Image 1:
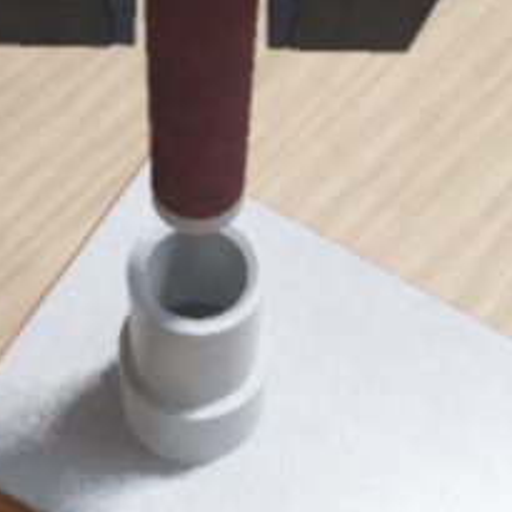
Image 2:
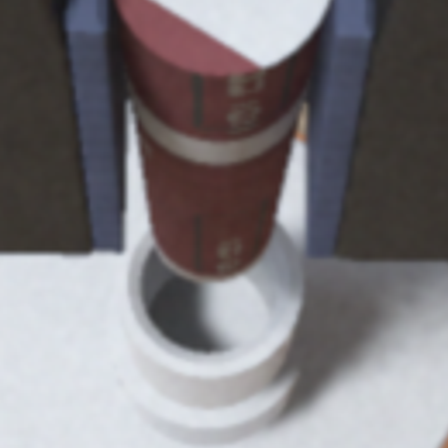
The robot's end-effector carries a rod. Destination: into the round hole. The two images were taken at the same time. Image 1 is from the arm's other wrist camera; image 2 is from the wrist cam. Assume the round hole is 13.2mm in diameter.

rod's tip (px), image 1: [197, 194]
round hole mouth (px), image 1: [197, 269]
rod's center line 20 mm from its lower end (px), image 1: [199, 87]
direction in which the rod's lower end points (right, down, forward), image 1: [-0.01, 0.49, 0.87]
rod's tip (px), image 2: [212, 220]
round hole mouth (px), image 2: [208, 283]
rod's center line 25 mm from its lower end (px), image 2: [214, 159]
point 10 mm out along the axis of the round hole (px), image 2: [209, 262]
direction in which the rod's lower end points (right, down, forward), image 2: [-0.01, 0.00, 1.00]
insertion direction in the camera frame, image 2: [-0.01, 0.05, 1.00]
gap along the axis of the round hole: 21.6 mm
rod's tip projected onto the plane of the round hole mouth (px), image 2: [210, 271]
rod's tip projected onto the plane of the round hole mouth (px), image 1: [195, 277]
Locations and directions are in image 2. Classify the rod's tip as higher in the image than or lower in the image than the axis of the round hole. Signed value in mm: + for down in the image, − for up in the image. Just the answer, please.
-1.2
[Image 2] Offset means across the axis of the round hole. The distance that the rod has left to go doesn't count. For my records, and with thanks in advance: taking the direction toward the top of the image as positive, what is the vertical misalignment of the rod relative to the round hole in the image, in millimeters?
+1.2 mm
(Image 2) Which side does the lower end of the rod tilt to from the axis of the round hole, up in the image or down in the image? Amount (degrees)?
3 deg up
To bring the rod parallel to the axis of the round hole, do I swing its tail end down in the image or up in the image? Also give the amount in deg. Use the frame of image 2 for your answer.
3 deg up
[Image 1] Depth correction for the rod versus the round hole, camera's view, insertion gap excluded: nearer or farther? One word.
farther
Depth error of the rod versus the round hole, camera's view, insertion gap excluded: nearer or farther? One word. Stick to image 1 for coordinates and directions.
nearer
